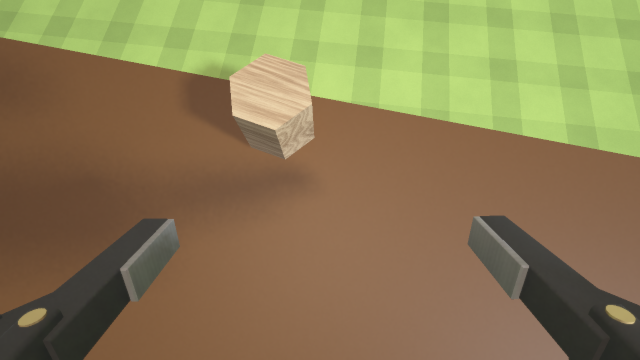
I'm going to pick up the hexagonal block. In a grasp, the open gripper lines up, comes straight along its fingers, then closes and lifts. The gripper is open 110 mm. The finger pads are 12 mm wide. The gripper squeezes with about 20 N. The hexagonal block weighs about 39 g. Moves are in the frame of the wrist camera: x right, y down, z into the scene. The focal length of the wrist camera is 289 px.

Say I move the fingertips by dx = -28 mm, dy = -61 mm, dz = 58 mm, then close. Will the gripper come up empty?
No.

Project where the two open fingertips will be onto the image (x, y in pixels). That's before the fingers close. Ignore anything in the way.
(179, 109) and (369, 106)
